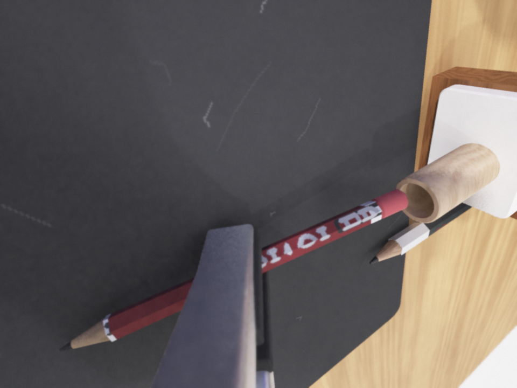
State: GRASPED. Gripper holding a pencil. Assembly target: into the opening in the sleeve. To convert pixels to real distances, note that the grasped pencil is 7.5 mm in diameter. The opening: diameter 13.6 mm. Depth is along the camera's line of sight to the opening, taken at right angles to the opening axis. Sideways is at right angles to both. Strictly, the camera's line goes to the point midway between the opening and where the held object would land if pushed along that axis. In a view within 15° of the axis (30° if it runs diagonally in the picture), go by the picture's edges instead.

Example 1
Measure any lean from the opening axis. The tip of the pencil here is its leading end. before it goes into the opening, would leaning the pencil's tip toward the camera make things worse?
yes
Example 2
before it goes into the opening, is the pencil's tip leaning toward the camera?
yes
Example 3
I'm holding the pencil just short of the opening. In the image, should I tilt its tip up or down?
Up
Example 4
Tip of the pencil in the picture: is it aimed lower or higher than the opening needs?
lower
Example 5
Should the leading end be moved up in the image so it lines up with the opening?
No
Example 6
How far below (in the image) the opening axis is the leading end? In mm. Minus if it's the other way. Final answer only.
-3
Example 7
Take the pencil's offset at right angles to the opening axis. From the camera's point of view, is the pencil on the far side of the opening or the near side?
The far side
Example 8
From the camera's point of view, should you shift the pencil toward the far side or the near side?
The near side
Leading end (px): [402, 197]
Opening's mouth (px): [415, 200]
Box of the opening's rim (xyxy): [398, 183, 434, 218]
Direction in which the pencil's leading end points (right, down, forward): [0.91, -0.36, 0.21]
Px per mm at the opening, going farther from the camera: 2.1
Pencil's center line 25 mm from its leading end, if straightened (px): [350, 229]
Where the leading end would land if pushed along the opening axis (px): [405, 195]
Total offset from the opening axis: 4 mm
